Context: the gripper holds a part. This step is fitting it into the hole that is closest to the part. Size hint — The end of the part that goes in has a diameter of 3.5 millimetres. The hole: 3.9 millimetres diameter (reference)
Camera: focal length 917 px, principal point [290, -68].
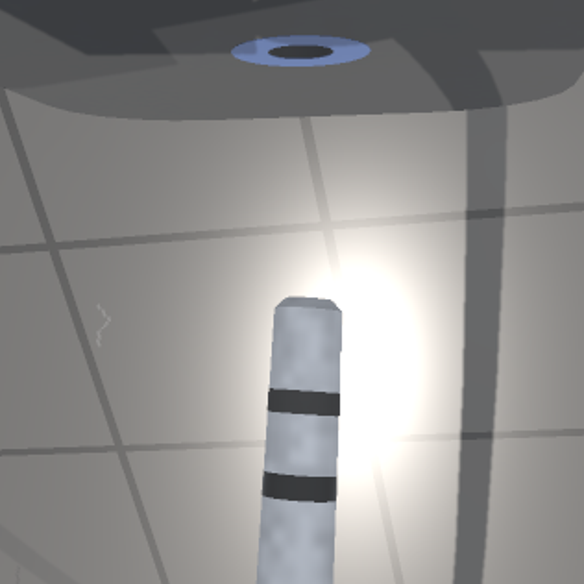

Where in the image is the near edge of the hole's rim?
[300, 44]
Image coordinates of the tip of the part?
[309, 299]
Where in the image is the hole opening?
[300, 51]
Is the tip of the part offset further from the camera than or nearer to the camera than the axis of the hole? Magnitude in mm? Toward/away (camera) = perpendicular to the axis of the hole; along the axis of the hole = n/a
Nearer, 2.1 mm
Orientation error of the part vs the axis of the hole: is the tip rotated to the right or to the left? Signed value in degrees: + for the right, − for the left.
+4
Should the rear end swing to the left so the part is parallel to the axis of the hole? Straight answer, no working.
No
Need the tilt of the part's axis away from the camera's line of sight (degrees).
85°
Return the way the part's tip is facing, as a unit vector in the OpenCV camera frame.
[0.06, -0.89, 0.45]
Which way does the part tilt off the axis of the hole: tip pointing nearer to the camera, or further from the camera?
Further
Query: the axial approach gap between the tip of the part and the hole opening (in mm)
13.4 mm
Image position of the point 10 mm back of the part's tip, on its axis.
[297, 530]
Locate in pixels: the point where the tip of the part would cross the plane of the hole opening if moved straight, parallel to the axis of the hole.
[304, 43]
